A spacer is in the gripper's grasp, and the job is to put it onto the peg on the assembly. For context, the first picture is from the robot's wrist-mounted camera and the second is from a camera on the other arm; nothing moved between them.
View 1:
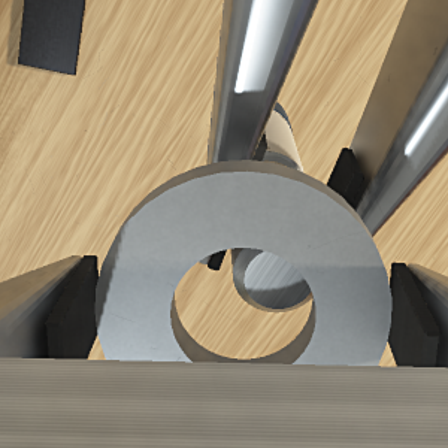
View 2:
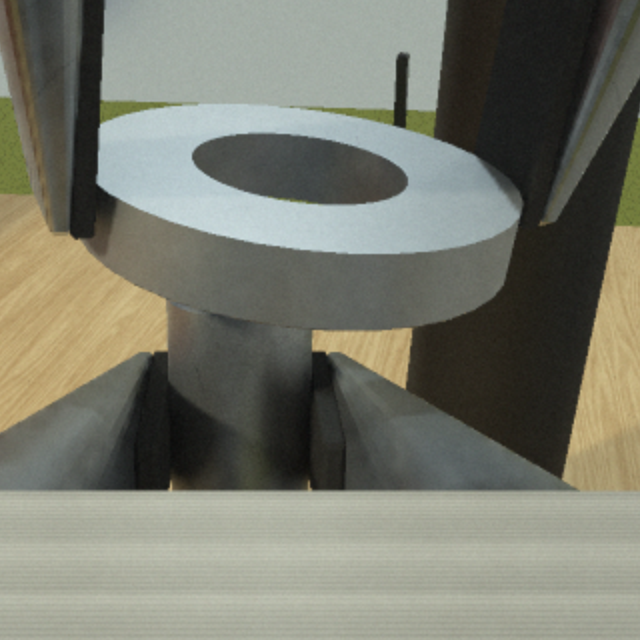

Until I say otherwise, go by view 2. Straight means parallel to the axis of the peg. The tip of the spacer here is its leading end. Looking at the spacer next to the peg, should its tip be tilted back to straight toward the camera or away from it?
Its tip should be tilted back toward the camera.
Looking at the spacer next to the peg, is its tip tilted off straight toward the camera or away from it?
Its tip is tilted off away from the camera.
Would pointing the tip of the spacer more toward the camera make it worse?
No
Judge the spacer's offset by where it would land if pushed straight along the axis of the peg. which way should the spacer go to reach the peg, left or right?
left
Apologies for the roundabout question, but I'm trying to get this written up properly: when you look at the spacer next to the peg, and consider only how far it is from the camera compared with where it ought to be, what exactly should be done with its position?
Move it closer to the camera
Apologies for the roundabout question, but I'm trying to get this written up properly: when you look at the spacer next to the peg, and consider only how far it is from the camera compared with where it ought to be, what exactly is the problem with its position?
It's too far from the camera
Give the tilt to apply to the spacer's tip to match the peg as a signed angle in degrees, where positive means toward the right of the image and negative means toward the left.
+6.3°
